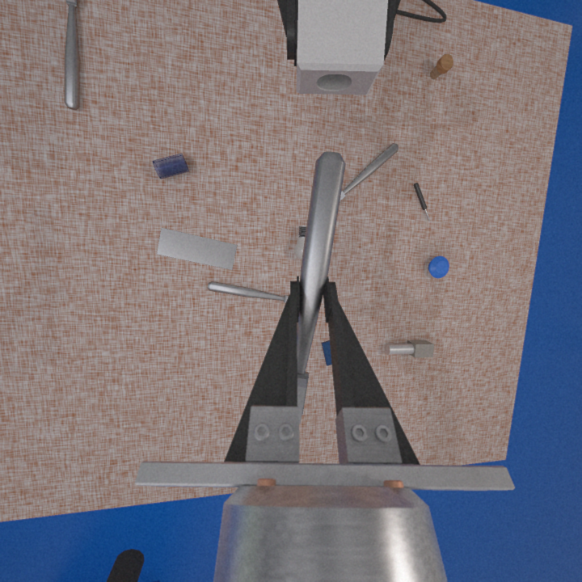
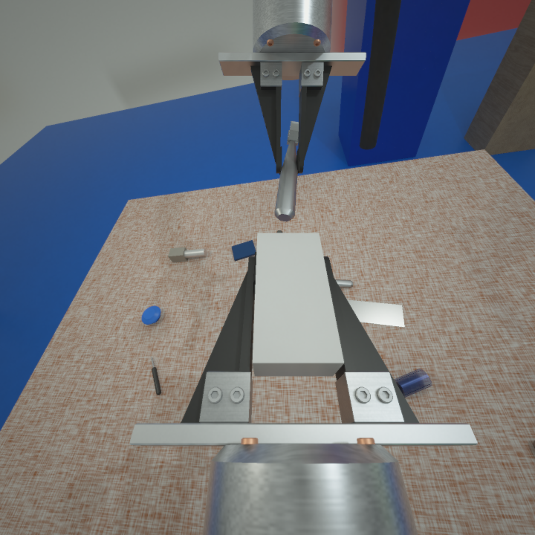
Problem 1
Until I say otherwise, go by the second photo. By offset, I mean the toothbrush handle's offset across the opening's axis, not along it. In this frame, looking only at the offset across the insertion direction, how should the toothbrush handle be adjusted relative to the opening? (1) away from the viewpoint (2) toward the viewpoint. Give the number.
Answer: 2
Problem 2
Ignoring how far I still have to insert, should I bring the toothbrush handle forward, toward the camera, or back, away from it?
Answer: I should bring it forward.
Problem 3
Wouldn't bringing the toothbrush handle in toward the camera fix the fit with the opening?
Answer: Yes
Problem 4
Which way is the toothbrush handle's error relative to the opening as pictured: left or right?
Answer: Left
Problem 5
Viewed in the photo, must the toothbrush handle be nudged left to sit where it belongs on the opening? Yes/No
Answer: No
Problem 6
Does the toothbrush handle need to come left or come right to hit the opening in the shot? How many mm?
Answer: Right, 2 mm
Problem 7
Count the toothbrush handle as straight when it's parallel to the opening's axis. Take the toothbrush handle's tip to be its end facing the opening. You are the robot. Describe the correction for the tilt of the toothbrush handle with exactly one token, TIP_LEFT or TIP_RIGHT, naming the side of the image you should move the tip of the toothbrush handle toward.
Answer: TIP_RIGHT
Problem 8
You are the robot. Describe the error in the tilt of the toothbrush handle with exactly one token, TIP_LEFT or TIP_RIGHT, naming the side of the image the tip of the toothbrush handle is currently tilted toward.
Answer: TIP_LEFT
